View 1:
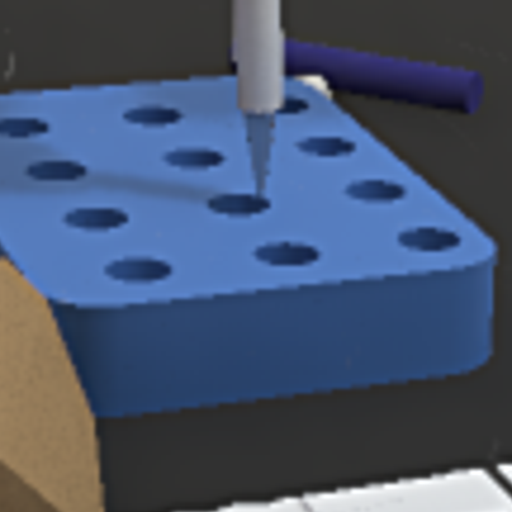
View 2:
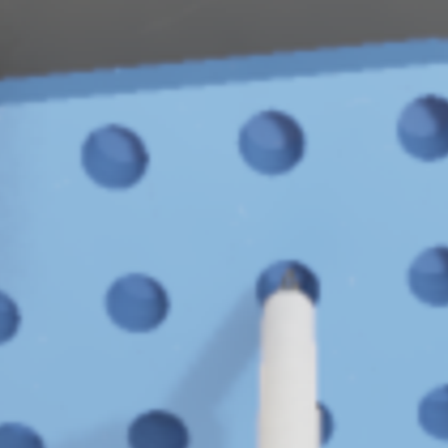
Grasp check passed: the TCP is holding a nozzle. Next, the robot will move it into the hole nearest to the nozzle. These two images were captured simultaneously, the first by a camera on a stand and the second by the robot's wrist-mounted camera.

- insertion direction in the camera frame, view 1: [-0.05, 0.95, 0.29]
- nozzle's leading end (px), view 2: [288, 271]
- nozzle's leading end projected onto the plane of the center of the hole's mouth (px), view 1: [260, 203]
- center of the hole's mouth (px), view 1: [238, 204]
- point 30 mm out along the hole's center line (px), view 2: [285, 359]
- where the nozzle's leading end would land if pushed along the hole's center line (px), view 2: [289, 268]

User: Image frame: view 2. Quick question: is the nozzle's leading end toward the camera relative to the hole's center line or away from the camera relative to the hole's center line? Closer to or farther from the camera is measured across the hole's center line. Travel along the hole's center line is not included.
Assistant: toward

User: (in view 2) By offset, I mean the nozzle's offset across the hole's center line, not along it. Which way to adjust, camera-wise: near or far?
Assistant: Far.
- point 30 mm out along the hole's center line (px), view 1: [241, 51]
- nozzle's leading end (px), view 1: [260, 195]
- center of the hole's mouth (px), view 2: [288, 290]
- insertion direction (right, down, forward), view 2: [0.00, -0.39, 0.92]
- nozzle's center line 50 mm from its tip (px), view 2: [288, 406]
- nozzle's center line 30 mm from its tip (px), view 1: [258, 43]

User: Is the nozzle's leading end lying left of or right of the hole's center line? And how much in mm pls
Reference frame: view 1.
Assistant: right, 4 mm
